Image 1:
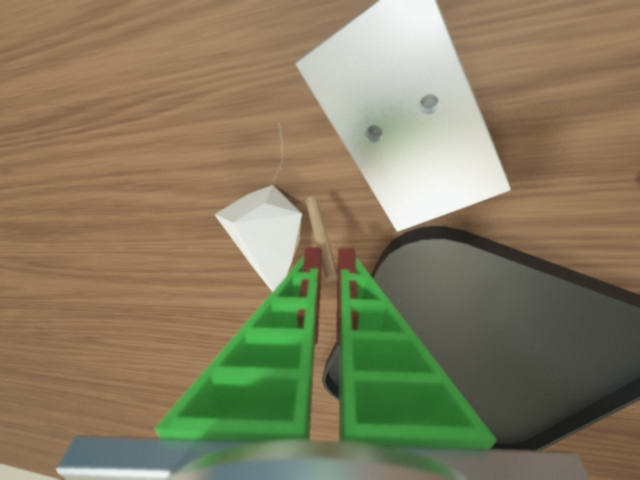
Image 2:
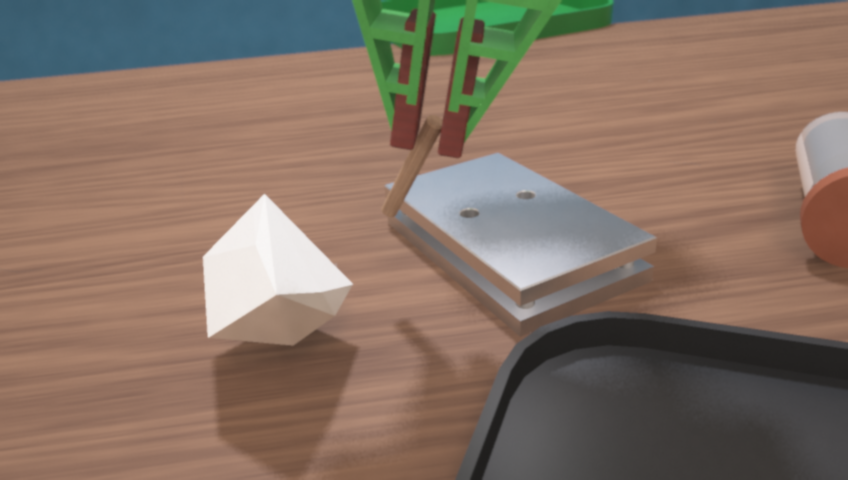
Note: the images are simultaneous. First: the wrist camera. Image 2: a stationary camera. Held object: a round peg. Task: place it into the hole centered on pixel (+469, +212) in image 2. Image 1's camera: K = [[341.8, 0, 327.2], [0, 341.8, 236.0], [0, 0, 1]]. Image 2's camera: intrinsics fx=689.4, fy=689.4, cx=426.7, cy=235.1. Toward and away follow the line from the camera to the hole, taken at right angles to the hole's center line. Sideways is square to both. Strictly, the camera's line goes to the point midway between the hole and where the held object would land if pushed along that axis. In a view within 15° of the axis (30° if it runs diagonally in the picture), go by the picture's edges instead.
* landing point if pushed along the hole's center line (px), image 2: (392, 252)
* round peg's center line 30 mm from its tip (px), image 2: (429, 133)

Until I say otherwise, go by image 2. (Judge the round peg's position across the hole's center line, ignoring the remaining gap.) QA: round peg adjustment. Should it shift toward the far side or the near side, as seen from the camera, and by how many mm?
Far side, 20 mm

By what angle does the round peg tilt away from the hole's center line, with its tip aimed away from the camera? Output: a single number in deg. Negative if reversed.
+24

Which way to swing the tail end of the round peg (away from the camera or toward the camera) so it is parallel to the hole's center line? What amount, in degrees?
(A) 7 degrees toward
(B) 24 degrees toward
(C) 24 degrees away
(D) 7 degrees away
C
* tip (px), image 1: (311, 199)
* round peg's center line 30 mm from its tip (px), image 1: (329, 268)
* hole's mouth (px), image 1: (373, 133)
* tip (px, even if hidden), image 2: (388, 211)
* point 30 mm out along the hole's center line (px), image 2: (465, 116)
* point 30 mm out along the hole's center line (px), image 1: (360, 171)

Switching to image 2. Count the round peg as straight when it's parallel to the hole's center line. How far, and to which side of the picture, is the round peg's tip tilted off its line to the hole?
23° to the left
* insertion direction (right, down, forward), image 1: [0.23, -0.59, 0.77]
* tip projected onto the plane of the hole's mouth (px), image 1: (319, 183)
